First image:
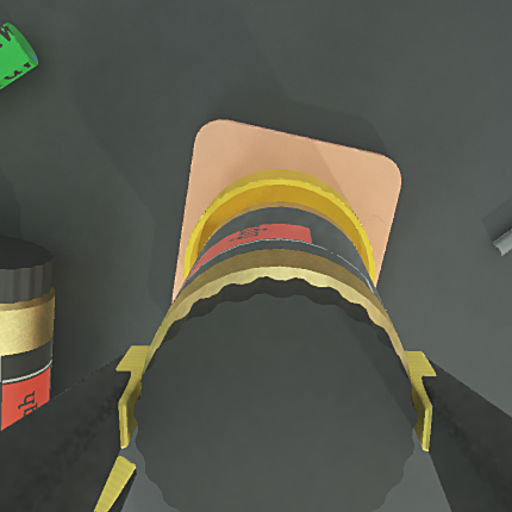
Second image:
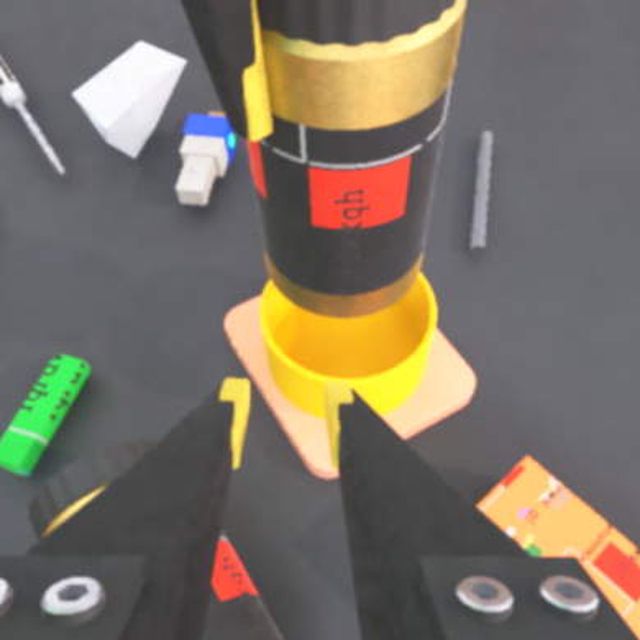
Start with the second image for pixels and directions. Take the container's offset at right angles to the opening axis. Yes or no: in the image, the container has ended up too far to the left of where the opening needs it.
Yes

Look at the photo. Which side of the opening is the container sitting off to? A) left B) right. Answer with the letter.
A

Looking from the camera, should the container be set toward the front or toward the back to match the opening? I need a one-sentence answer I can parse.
It should be set toward the front.

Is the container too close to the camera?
No.

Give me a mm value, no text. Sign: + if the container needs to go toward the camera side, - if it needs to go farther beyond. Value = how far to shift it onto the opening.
2.4
